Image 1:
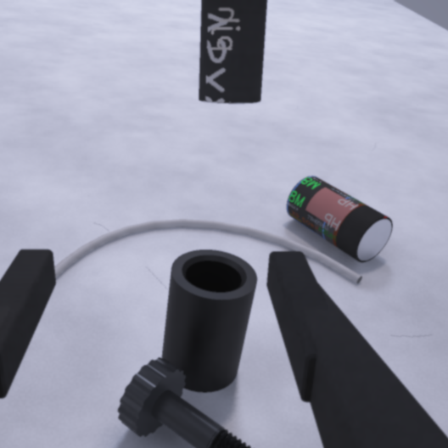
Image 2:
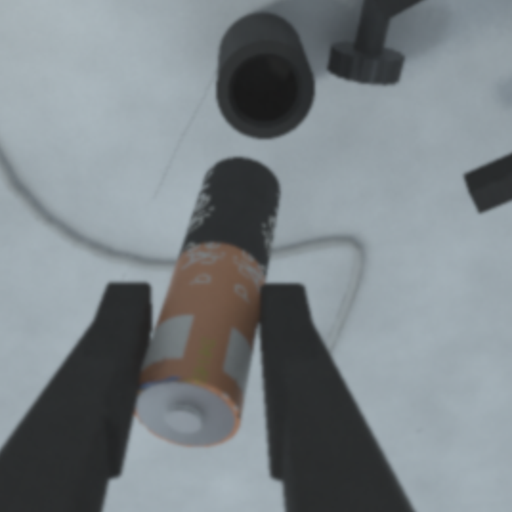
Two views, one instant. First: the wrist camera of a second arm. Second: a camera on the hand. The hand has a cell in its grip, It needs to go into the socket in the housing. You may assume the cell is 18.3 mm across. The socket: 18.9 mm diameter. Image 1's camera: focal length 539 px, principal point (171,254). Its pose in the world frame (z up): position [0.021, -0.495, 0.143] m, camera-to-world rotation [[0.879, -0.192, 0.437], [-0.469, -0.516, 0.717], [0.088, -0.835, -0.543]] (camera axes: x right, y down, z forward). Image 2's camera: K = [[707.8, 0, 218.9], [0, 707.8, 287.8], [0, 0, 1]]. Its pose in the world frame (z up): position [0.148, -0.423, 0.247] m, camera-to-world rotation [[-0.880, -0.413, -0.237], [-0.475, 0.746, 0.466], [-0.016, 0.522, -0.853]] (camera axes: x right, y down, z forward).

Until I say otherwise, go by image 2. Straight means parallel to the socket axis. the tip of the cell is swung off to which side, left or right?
right
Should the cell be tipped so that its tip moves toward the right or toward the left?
Its tip should move toward the left.
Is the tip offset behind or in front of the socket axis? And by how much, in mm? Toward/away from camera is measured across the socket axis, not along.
Behind, 6.5 mm
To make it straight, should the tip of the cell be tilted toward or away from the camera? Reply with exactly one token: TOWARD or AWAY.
AWAY
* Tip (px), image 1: (229,101)
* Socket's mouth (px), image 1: (214,272)
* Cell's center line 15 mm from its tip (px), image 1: (232,46)
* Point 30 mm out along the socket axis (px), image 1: (227,191)
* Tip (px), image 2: (241,190)
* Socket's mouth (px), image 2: (265,91)
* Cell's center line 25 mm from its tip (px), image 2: (224,259)
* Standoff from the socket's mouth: 54.3 mm
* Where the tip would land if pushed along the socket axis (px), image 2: (239,116)
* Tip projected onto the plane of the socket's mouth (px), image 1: (206,255)
